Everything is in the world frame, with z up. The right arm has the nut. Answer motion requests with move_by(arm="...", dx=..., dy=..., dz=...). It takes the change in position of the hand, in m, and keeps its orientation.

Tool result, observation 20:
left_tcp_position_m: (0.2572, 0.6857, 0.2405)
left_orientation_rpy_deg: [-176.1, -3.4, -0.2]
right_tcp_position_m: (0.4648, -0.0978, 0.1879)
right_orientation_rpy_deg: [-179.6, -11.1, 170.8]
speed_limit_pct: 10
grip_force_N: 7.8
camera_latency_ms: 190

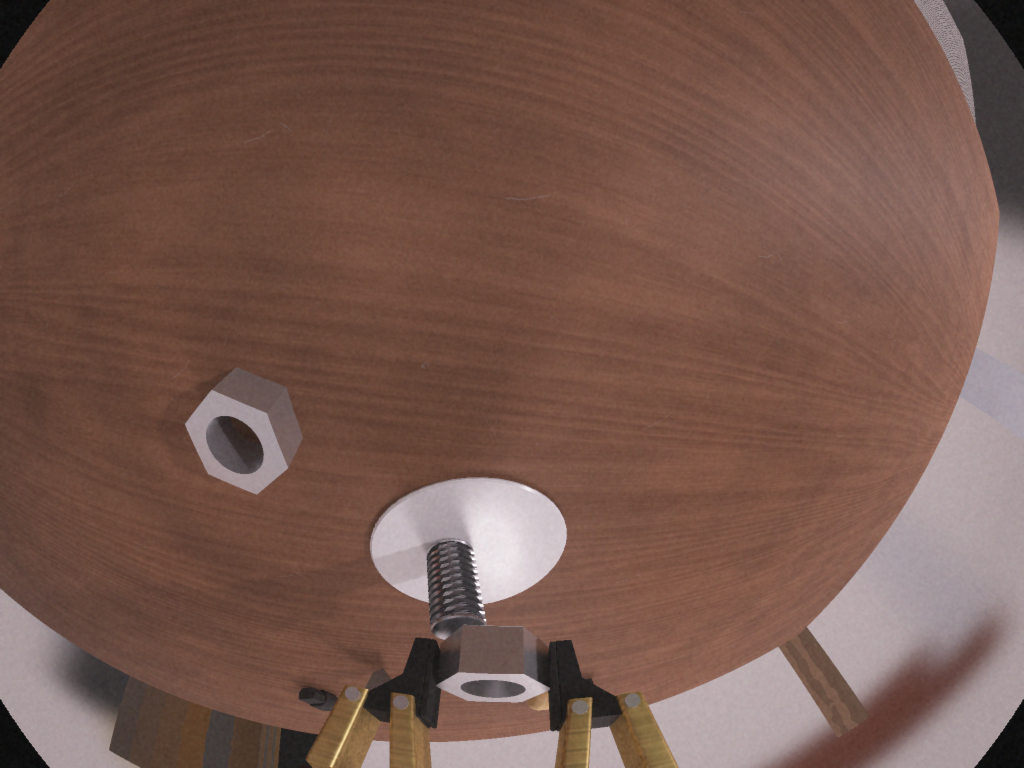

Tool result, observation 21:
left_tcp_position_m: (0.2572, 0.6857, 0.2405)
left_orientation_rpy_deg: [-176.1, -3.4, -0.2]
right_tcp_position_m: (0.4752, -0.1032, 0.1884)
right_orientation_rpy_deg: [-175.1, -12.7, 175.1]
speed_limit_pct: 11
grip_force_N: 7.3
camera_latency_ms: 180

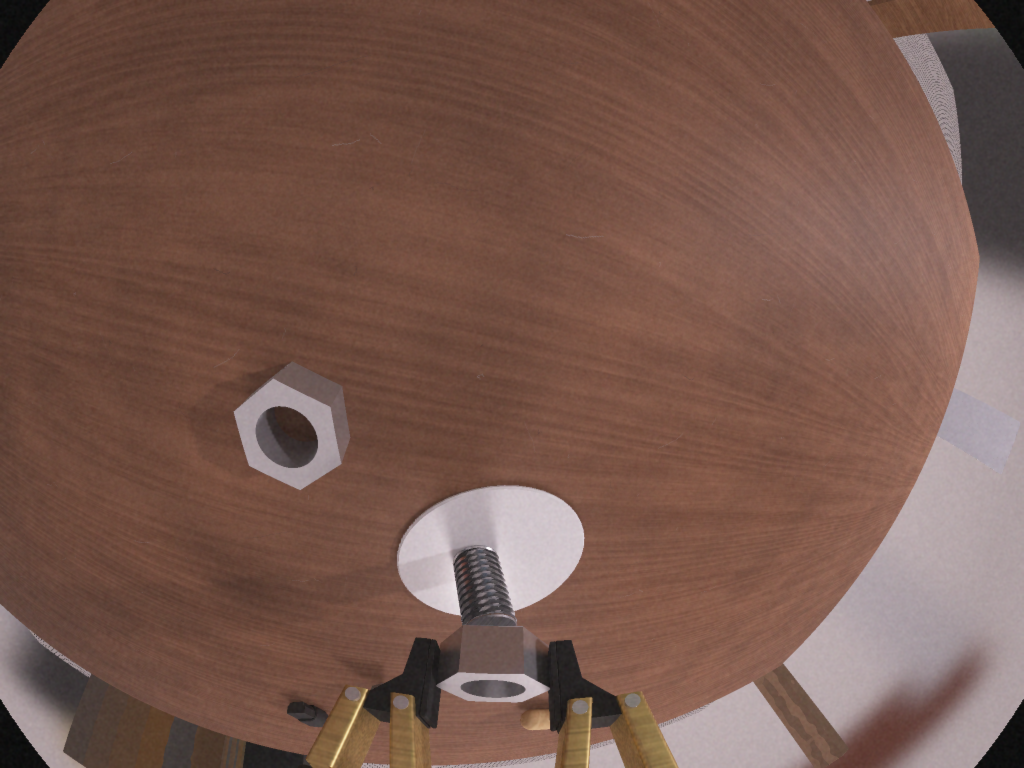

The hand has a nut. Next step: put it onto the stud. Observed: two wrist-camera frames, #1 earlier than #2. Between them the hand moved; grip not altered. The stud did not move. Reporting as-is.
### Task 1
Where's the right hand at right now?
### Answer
(0.4752, -0.1032, 0.1884)
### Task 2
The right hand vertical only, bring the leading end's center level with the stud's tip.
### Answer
move_by(arm="right", dx=0.0000, dy=0.0000, dz=-0.0065)
